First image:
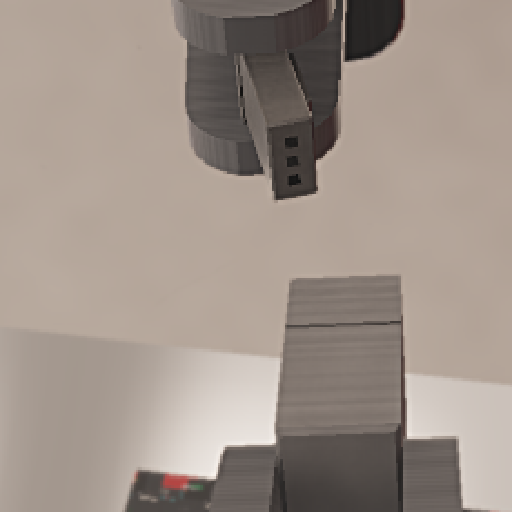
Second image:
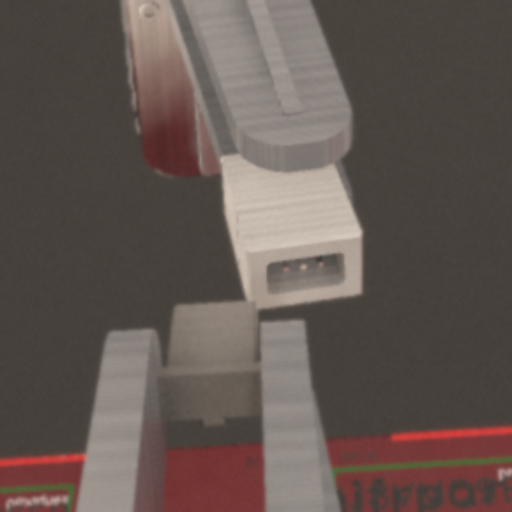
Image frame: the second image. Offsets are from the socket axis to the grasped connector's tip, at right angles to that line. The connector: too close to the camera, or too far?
Too close
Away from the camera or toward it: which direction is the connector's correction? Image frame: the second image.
Away from the camera.
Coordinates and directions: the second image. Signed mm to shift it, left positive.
-13 mm
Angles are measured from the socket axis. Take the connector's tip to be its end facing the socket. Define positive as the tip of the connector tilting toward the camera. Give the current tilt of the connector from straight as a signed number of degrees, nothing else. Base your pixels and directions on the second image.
-16
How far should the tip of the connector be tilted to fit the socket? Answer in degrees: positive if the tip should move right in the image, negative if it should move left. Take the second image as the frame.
-6°
